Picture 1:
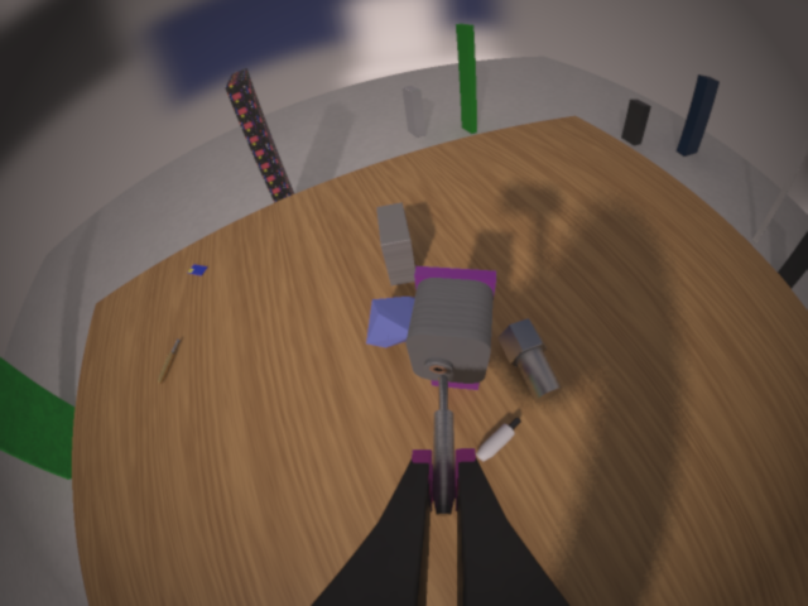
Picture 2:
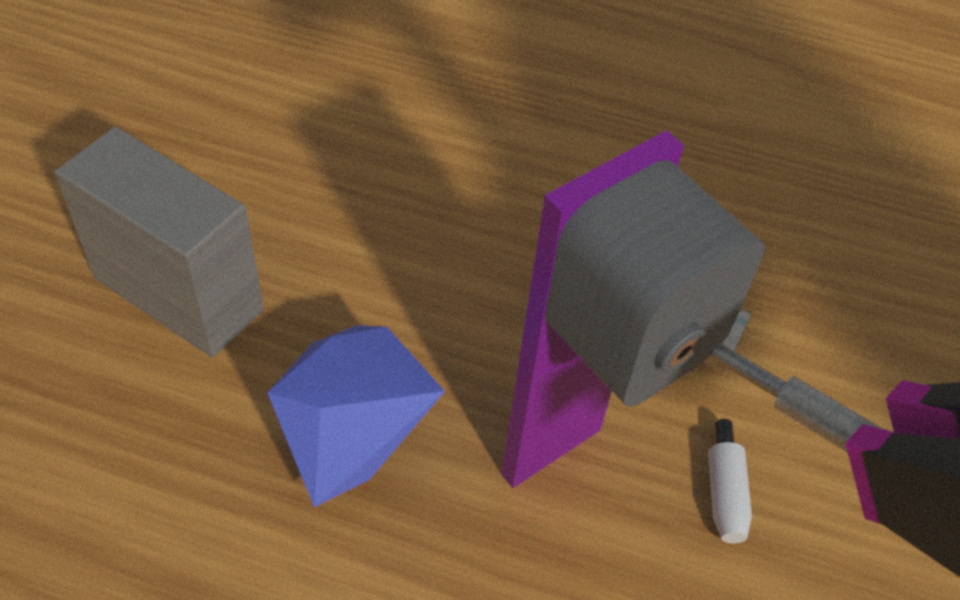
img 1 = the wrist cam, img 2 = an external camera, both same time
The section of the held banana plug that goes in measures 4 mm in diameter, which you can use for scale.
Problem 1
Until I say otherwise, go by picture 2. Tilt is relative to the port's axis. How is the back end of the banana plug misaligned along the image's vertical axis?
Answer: Tilted up
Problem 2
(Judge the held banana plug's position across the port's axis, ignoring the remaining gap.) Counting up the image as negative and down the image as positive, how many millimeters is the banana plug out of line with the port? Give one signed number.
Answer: -5.1 mm
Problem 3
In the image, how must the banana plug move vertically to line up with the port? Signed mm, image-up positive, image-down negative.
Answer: -5.1 mm
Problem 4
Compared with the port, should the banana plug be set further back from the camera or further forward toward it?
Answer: Further back
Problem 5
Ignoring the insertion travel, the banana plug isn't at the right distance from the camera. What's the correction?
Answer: Move it farther from the camera.
